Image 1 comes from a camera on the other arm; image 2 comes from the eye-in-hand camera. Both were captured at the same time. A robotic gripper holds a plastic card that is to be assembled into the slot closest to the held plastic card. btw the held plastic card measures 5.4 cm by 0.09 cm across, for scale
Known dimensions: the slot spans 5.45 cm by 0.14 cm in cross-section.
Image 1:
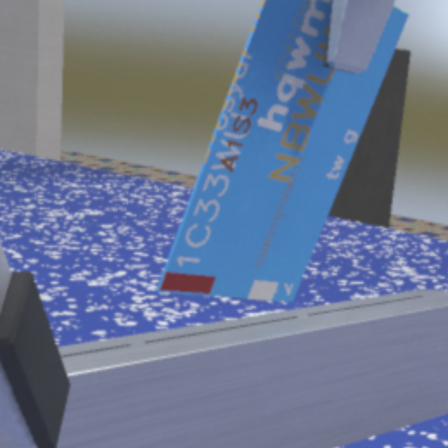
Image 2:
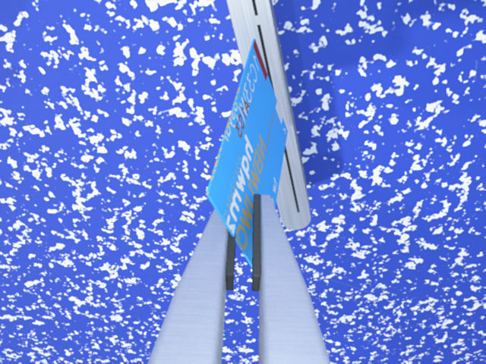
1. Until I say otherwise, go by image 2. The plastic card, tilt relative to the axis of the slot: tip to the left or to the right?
Right
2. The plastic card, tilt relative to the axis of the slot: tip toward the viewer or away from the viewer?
Toward
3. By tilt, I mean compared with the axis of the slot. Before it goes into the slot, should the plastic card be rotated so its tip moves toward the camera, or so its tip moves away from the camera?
It should be rotated so its tip moves away from the camera.
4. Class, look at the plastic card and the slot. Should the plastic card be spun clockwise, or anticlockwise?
clockwise
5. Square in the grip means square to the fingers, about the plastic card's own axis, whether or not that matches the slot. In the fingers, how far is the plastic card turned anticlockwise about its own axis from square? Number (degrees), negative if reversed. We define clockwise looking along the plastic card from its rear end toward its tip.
21
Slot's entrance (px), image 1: [226, 328]
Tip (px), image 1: [229, 297]
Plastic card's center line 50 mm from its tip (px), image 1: [297, 121]
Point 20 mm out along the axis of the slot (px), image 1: [232, 256]
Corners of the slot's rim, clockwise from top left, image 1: [146, 341], [293, 316], [297, 317], [149, 342]
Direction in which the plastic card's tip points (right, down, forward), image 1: [-0.38, 0.89, 0.27]
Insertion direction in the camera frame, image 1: [-0.10, 0.95, 0.30]
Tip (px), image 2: [272, 89]
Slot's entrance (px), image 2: [270, 80]
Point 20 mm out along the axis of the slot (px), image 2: [271, 98]
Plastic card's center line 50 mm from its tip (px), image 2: [254, 166]
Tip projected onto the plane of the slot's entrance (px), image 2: [271, 81]
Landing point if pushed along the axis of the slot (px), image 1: [227, 328]
